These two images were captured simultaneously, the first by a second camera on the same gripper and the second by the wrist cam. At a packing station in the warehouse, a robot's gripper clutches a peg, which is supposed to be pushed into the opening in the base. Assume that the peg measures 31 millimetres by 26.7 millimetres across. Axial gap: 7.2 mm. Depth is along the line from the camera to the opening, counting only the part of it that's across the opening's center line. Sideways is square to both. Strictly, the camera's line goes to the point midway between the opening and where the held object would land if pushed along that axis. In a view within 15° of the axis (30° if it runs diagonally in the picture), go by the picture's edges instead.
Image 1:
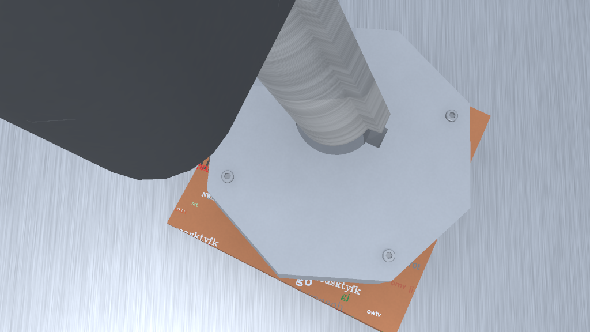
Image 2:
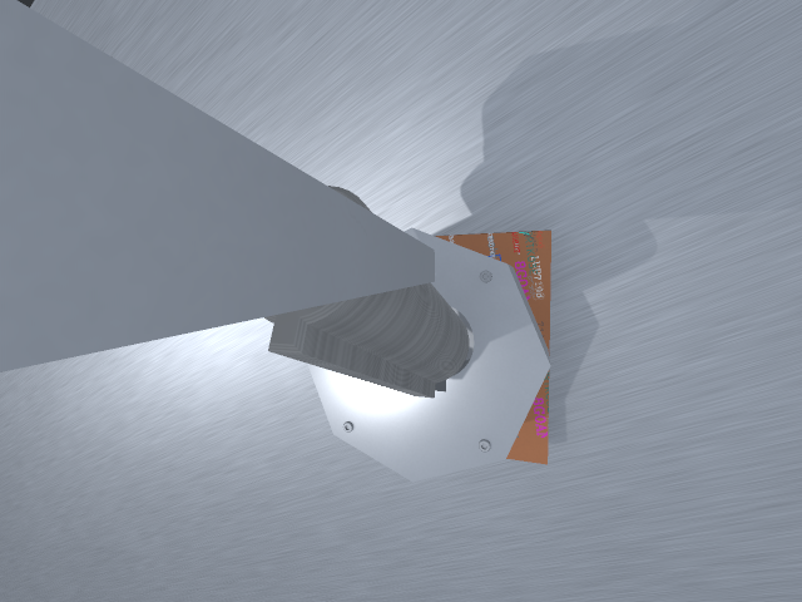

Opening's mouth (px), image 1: [335, 115]
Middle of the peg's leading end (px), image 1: [337, 108]
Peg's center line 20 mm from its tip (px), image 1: [320, 81]
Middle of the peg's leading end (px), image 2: [430, 344]
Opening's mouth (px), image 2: [435, 341]
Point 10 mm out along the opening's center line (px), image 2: [428, 345]
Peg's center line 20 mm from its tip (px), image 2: [410, 329]
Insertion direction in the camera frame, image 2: [0.35, -0.05, 0.94]
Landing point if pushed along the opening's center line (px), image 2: [436, 341]
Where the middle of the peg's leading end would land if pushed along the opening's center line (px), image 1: [336, 115]
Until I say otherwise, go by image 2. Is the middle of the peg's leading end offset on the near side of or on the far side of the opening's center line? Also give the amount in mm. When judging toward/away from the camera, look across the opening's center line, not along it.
0.1 mm to the near side
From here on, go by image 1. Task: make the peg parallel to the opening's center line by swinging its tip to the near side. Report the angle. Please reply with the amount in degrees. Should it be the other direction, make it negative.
0
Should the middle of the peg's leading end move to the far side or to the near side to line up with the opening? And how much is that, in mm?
0.2 mm to the near side
